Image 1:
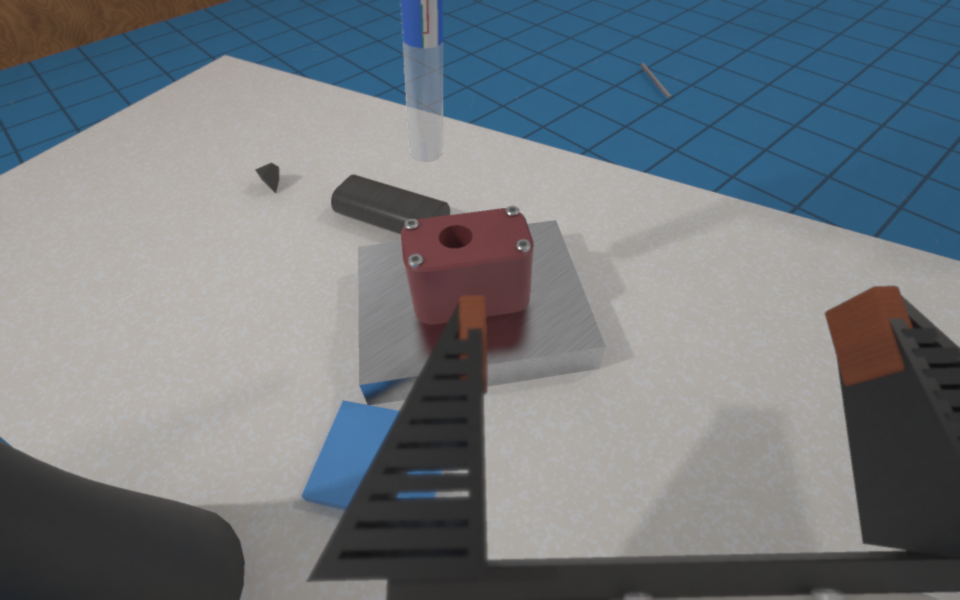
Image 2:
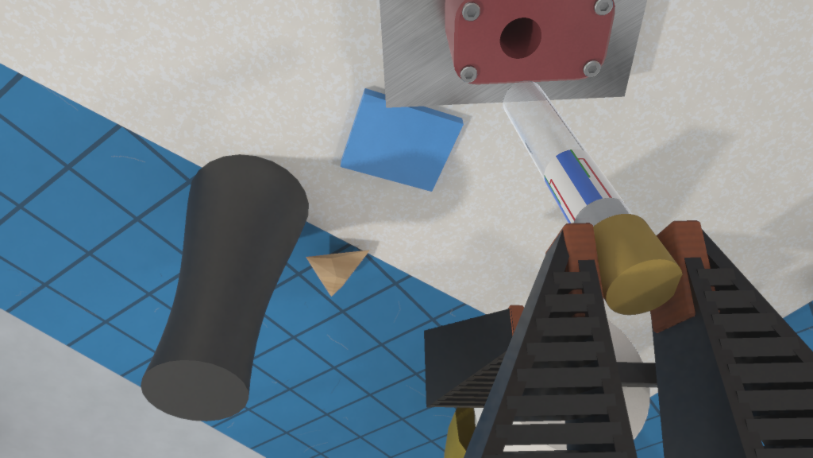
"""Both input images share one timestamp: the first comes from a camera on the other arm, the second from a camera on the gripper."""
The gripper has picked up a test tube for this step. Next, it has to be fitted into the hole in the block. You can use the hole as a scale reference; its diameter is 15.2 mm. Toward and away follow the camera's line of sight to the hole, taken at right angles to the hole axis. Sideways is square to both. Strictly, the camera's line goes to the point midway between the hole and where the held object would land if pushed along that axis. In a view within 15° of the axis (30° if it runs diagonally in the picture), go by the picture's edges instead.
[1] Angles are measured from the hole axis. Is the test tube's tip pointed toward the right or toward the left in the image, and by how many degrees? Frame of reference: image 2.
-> Toward the left, 5°
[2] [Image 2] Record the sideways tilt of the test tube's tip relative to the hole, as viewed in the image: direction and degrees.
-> Left, 5°
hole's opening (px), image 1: (455,236)
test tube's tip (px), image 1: (426,153)
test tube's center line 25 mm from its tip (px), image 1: (424,87)
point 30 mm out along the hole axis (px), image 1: (450,180)
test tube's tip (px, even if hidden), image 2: (522,98)
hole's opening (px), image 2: (520,38)
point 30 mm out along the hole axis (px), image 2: (538,73)
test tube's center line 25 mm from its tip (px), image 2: (548,139)
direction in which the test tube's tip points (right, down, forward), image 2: [-0.13, -0.63, 0.77]
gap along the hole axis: 4.44 cm
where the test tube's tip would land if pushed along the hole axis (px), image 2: (498,42)
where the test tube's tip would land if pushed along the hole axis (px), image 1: (437,240)
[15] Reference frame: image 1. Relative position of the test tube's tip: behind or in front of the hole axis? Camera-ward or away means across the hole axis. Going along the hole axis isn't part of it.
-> in front
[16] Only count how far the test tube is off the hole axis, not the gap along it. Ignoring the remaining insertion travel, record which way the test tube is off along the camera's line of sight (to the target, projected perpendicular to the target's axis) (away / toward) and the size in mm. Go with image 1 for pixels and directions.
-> Toward, 1.3 mm
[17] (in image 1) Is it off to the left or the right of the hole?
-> left
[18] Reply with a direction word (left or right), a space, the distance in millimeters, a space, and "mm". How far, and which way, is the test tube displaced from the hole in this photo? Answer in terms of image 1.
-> left 8.0 mm
